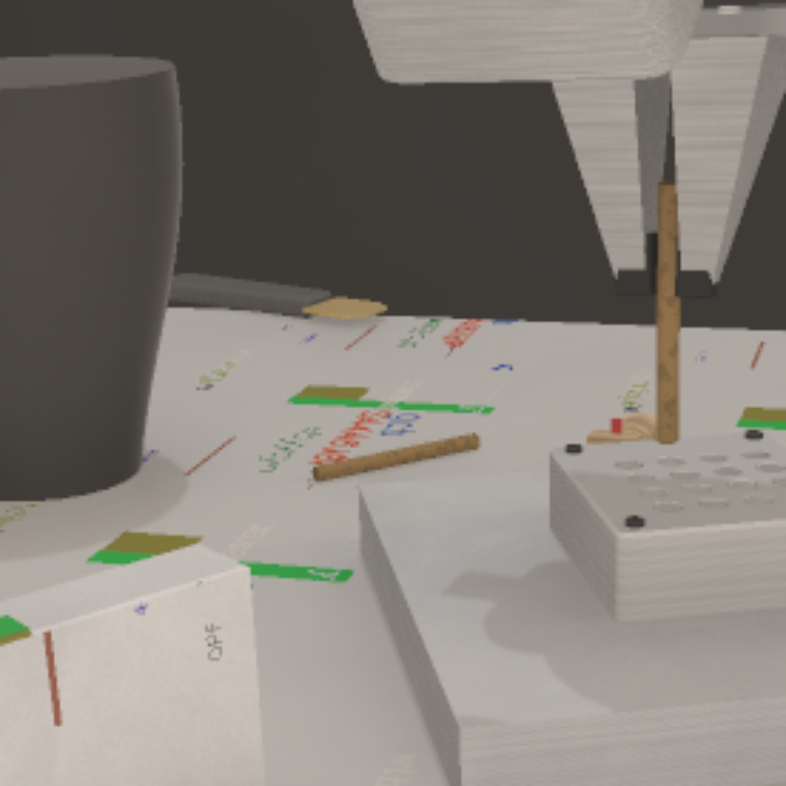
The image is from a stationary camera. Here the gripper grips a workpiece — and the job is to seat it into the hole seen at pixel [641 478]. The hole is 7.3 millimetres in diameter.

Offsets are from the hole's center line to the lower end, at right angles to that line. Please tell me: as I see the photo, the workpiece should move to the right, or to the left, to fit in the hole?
To the left
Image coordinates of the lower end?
(667, 440)
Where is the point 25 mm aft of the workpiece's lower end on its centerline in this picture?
(668, 339)
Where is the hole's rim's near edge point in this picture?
(640, 482)
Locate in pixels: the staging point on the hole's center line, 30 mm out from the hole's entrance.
(644, 356)
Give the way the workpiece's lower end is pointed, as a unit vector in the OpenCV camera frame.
[0.05, 0.91, 0.42]
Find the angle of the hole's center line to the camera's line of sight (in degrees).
71.6
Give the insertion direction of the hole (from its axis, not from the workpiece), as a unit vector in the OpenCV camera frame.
[0.03, 0.92, 0.39]
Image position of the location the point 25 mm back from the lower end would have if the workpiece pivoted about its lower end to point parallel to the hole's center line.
(670, 338)
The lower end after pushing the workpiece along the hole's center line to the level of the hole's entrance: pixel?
(666, 478)
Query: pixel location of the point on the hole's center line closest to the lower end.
(641, 440)
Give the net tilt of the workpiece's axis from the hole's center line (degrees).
2.2
